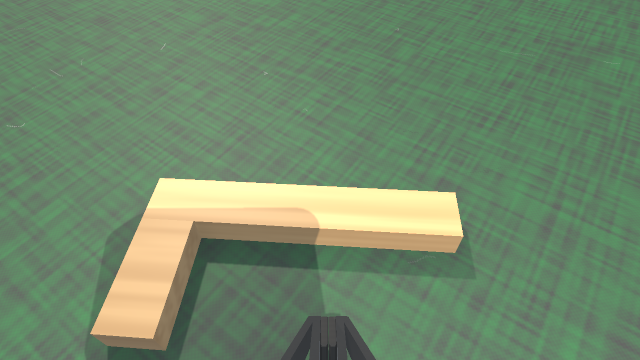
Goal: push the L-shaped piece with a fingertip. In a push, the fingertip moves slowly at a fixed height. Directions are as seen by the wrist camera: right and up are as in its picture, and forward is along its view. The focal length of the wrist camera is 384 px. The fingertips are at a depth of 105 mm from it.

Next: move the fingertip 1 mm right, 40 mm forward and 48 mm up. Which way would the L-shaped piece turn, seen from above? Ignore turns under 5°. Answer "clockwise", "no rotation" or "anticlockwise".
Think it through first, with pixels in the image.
The push goes from (328, 324) to (328, 158).
In the image, it goes mostly up.
The center of mass is at (266, 229).
The push's line passes right of the center of mass.
Pushing up, right of the center of mass, turns it counterclockwise.
Answer: anticlockwise
